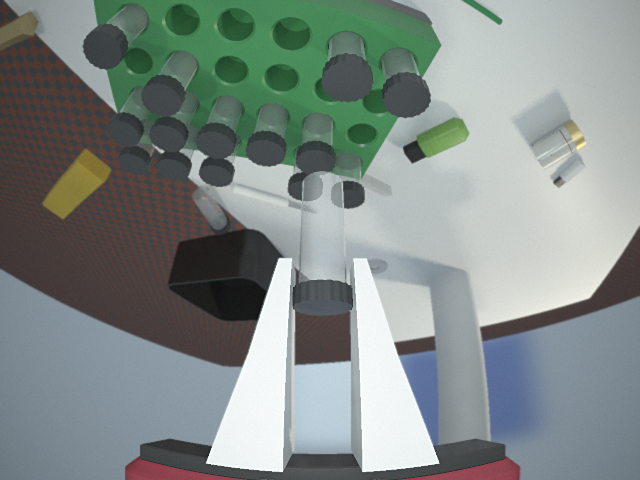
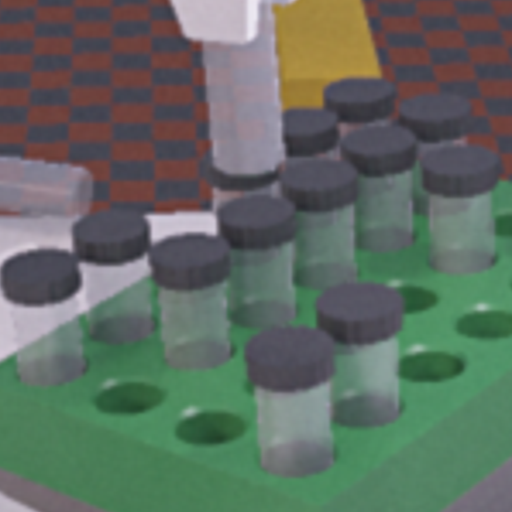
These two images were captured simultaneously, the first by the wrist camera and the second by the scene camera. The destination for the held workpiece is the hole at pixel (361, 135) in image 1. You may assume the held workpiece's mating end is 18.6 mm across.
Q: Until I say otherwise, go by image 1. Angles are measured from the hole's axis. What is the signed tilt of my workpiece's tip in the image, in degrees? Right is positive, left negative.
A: -2°
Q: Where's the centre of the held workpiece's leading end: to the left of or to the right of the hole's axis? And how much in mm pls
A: 21 mm left
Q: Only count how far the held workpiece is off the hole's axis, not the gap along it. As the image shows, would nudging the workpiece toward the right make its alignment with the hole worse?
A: No
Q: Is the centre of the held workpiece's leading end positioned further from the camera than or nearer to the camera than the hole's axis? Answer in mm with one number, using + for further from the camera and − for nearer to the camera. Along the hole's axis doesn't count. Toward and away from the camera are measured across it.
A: -33
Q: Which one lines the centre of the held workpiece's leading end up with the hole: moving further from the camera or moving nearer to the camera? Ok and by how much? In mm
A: 33 mm further
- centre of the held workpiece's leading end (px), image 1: (322, 182)
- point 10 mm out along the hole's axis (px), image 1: (362, 146)
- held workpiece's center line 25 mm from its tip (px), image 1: (322, 229)
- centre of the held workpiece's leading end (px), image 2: (249, 162)
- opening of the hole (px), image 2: (128, 395)
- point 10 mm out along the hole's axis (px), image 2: (125, 364)
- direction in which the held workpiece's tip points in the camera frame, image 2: [0.10, 0.87, 0.48]
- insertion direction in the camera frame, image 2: [0.09, 0.89, 0.44]
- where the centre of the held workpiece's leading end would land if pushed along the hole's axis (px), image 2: (265, 373)
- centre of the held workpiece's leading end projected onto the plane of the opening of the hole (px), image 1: (327, 97)
